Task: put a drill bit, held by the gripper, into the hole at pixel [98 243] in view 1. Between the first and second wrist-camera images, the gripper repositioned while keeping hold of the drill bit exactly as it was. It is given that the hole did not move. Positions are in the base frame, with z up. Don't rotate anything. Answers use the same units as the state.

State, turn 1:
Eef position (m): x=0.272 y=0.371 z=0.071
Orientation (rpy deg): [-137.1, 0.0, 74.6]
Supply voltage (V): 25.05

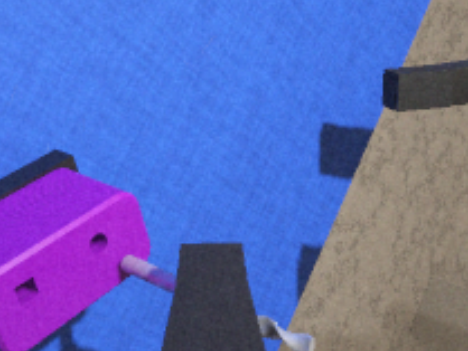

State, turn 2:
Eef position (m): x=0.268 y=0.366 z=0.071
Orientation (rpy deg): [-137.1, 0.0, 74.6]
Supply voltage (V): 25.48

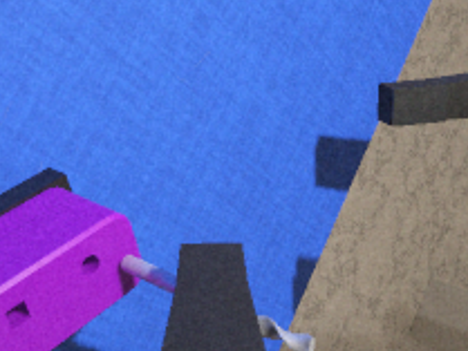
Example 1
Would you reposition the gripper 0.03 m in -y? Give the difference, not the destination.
x=0.000 y=-0.030 z=0.000
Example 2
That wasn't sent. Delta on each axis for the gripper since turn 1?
x=-0.004 y=-0.005 z=0.000
